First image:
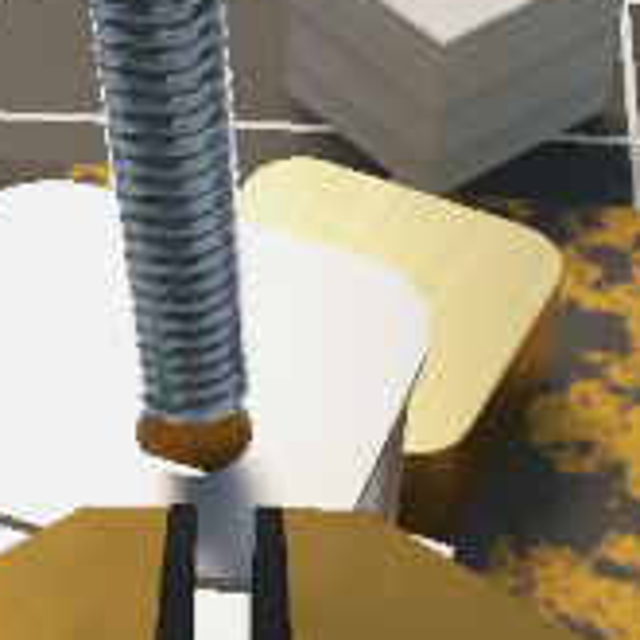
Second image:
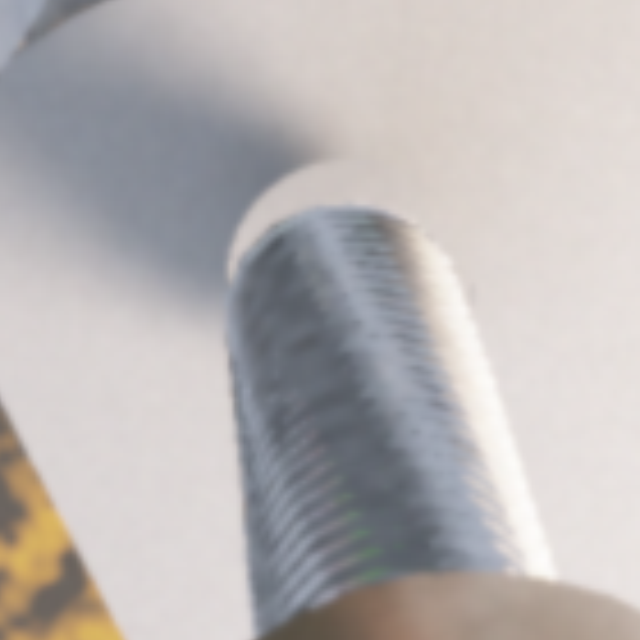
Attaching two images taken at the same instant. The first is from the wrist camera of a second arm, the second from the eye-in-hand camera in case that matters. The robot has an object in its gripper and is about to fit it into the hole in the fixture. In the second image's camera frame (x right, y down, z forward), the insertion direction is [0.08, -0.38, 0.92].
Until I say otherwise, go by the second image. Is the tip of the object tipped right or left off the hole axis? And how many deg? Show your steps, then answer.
Tip at (343, 315)
30 mm back along its center line: (384, 516)
If it were straight, that would be at (314, 512)
The difference has a component of 70.0 px right
At about 24.08 px/mm, that's 70.0 / 24.08 = 2.9 mm
Its rear end leans asin(2.9 / 30) = 6° that way, so its tip points left
Answer: Left, 6 degrees
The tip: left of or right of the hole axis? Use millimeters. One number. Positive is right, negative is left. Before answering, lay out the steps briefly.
Tip at (343, 315), hole at (351, 280)
Gap along the axis ≈ 6.2 mm
Pushed straight in, it lands at (348, 281)
Its miss has a component of 2.2 px left
Scale that way ≈ 19.78 px/mm
Offset = 2.2 / 19.78 = 0.1 mm
Answer: -0.1
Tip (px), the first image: (194, 388)
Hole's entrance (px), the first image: (194, 429)
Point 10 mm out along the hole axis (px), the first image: (193, 362)
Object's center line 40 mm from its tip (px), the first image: (162, 51)
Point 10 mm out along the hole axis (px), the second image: (343, 335)
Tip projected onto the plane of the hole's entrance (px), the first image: (195, 429)
